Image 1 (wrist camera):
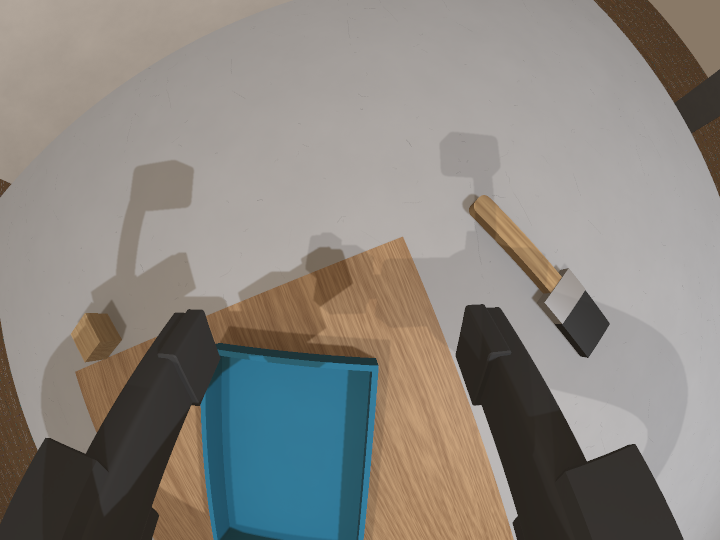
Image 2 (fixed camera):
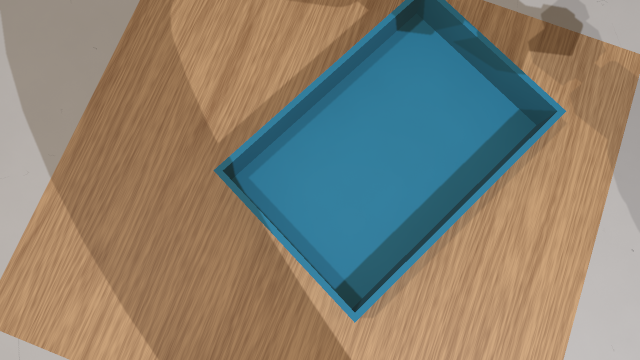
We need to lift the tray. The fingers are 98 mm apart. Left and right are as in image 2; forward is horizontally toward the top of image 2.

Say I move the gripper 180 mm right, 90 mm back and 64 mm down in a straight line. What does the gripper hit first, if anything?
Nothing
